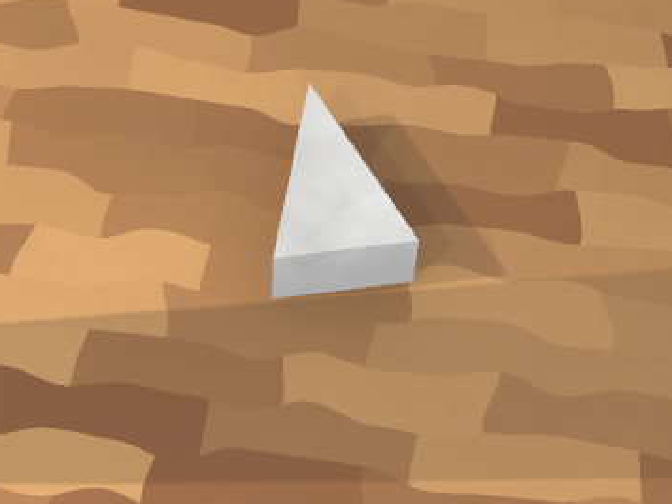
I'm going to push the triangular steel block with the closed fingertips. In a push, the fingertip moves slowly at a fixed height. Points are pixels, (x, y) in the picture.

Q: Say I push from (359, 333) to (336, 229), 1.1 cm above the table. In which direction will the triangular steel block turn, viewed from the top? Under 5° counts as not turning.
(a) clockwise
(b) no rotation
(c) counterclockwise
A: b
